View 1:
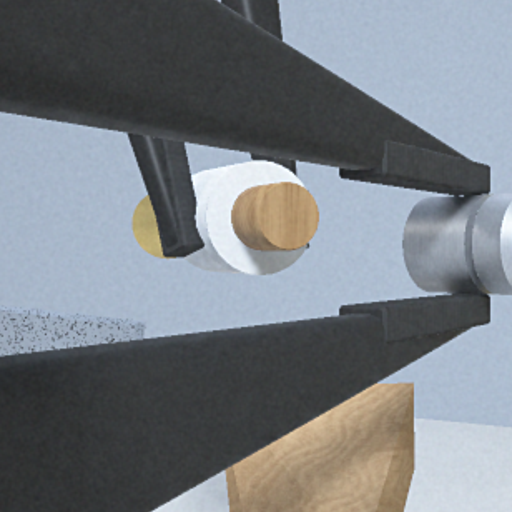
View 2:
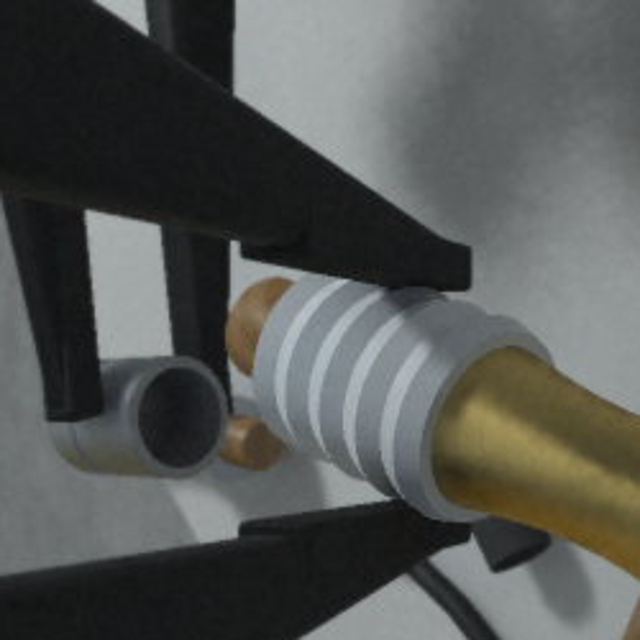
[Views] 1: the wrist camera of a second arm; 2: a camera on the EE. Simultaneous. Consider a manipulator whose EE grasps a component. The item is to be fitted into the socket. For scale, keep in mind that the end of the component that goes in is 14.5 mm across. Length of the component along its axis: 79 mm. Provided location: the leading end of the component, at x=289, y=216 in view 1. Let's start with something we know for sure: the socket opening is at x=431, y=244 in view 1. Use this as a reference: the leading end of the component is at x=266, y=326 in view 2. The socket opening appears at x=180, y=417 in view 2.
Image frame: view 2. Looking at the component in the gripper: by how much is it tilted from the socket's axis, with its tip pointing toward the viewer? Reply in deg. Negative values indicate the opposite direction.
-1
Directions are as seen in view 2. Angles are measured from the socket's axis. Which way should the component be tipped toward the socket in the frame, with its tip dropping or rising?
dropping
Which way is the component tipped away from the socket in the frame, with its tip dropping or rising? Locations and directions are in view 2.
rising
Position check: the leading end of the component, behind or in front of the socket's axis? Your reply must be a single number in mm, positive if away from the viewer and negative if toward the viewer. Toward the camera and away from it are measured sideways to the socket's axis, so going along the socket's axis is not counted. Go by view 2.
-6
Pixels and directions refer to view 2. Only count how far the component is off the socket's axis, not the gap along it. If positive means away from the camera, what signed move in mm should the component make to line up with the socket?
+6 mm
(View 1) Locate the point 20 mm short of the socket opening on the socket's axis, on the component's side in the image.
x=357, y=245
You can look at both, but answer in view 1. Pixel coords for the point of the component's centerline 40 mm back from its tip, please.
x=218, y=220
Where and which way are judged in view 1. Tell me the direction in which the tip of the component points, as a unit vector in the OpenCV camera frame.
[0.61, 0.01, -0.79]
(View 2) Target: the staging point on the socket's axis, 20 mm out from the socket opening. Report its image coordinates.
x=264, y=418
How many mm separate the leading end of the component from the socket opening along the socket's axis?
28 mm
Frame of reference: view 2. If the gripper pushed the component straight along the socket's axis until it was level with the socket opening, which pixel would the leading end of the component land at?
x=148, y=334
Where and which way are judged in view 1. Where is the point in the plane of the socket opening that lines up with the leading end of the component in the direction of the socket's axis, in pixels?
x=391, y=212
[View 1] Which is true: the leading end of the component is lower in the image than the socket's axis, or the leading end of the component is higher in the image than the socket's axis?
higher
